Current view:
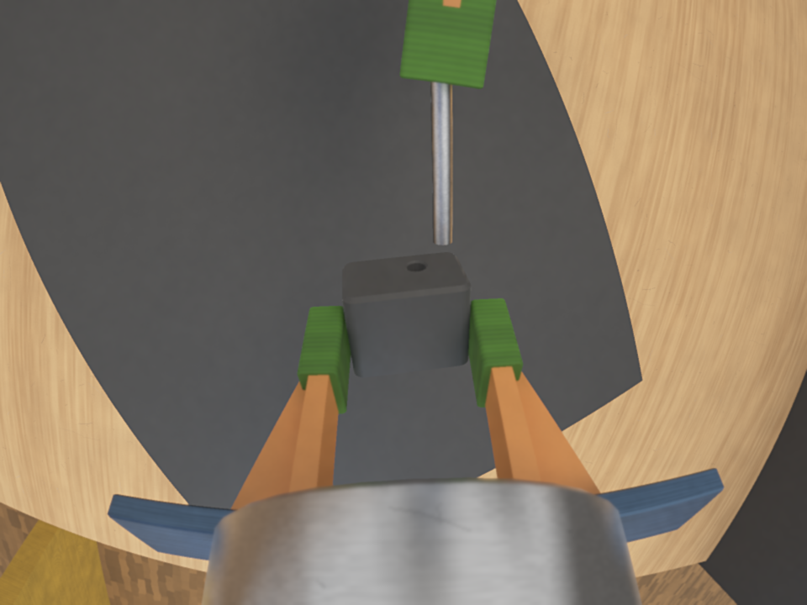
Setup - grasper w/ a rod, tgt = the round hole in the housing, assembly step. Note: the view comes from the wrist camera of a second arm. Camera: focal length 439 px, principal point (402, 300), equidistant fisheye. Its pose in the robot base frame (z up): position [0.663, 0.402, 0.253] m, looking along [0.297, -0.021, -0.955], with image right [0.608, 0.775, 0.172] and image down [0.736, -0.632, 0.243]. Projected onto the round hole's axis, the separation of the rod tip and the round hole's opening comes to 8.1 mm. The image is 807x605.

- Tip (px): (442, 241)
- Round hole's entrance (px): (416, 265)
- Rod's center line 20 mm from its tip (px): (442, 172)
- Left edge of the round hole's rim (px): (406, 266)
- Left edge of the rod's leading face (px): (432, 241)
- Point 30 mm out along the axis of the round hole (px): (411, 166)
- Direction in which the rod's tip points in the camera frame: [0.04, 0.86, 0.51]
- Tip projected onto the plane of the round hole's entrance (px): (442, 266)

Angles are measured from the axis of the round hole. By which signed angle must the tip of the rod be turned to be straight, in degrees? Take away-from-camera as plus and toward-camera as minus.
+2°

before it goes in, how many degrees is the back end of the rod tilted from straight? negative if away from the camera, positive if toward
-2°

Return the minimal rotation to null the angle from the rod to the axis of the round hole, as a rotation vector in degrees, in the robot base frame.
[1, 2, 2]

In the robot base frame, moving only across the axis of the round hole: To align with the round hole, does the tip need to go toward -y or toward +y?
-y

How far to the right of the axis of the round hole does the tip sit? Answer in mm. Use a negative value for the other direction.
7.8

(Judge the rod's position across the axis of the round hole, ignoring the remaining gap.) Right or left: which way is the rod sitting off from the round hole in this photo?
right

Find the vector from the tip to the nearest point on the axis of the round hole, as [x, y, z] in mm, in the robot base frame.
[-4.6, -5.9, -2.6]

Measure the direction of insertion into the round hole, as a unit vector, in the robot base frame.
[0.81, -0.50, -0.30]

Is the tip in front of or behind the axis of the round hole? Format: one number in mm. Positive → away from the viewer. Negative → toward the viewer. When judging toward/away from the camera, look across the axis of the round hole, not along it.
-0.9

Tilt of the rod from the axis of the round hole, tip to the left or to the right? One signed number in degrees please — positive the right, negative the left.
-1
